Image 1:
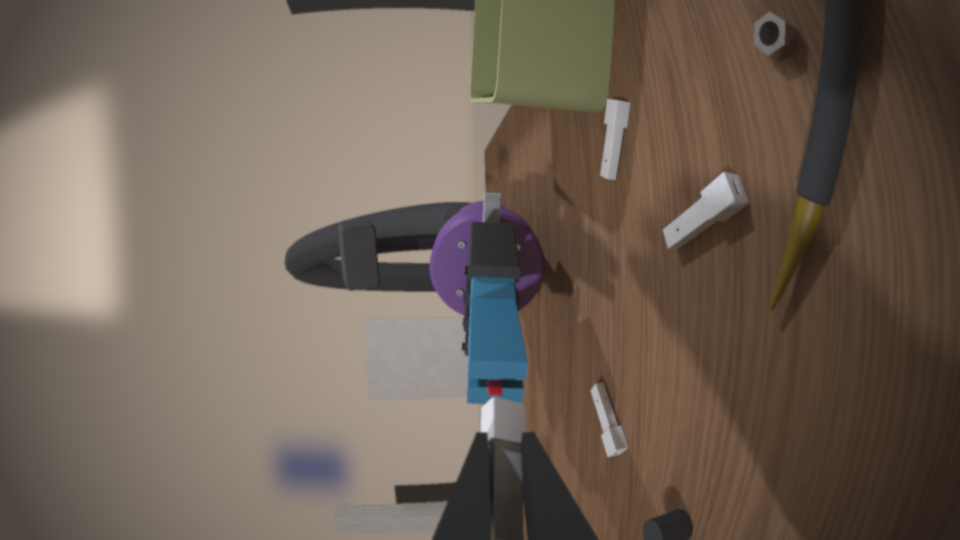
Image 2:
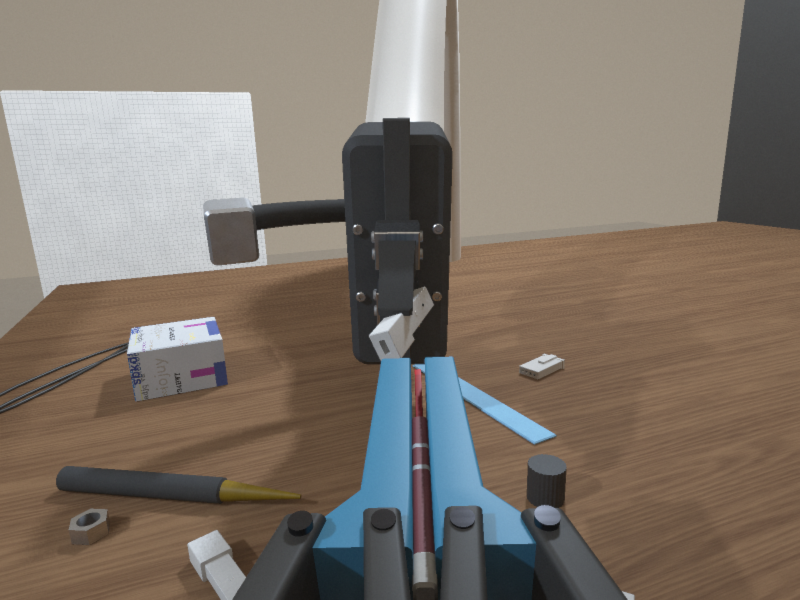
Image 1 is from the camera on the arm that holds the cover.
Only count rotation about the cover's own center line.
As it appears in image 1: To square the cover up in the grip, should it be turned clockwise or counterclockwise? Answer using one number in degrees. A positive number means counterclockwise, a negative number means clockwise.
24.7
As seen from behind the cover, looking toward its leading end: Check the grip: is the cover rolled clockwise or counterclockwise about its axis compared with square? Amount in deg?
24.7 degrees clockwise
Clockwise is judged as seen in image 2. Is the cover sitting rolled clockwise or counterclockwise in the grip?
counterclockwise
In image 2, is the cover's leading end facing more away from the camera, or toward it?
toward
